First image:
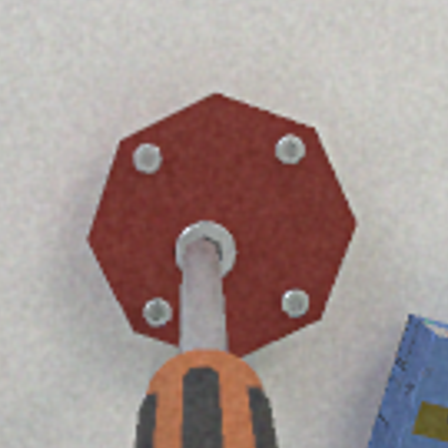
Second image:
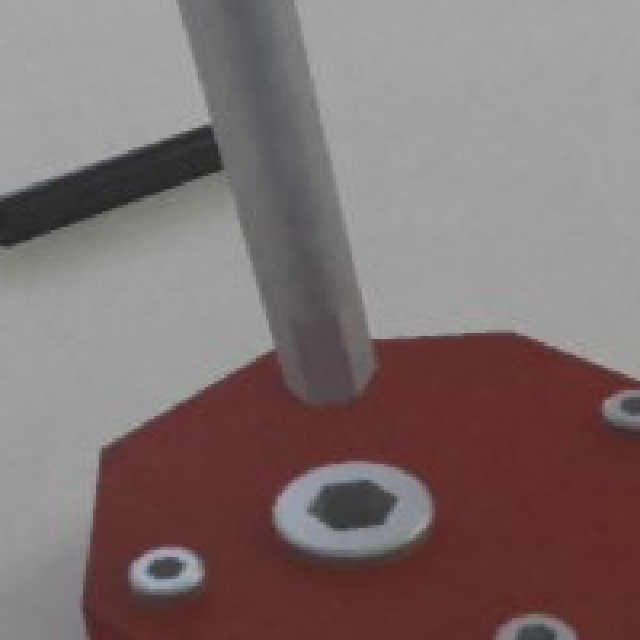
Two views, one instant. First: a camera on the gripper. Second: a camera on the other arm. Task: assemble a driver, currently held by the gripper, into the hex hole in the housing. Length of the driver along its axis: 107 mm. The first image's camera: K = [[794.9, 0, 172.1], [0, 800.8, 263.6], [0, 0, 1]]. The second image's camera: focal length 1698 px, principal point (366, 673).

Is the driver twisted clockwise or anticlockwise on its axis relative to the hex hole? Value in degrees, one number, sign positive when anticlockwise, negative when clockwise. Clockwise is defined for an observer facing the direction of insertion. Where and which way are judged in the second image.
-5
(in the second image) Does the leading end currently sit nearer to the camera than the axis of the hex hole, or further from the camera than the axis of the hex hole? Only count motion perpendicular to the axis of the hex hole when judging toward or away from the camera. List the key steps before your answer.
Leading end at (332, 379), hex hole at (352, 505)
Gap along the axis ≈ 11.9 mm
Pushed straight in, it lands at (340, 490)
Its miss has a component of 15.1 px further from the camera
Scale that way ≈ 6.24 px/mm
Offset = 15.1 / 6.24 = 2.4 mm
Answer: Further
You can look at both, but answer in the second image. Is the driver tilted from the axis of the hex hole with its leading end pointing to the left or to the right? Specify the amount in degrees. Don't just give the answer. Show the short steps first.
Leading end at (332, 379)
30 mm back along its center line: (255, 77)
If it were straight, that would be at (308, 40)
The difference has a component of 54.3 px to the left
At about 13.21 px/mm, that's 54.3 / 13.21 = 4.1 mm
Its tail end leans asin(4.1 / 30) = 8° that way, so its leading end points to the right
Answer: Right, 8°
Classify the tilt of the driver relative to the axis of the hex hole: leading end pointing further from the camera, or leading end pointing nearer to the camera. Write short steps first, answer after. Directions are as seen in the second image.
If it were straight, the driver would be seen about 59° from end-on
It's seen about 50° from end-on
Its tail end leans 59 - 50 = 9° nearer to the camera, so its leading end points further from the camera
Answer: Further
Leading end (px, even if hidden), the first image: (200, 253)
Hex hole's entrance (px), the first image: (206, 253)
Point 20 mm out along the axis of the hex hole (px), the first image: (212, 267)
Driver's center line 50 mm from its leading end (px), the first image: (204, 361)
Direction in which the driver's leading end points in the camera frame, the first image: [0.02, -0.37, 0.93]
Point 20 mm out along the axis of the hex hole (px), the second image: (339, 309)
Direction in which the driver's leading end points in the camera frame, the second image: [0.18, 0.62, 0.76]
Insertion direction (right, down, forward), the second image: [0.05, 0.76, 0.65]
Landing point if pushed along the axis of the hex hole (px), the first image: (197, 246)
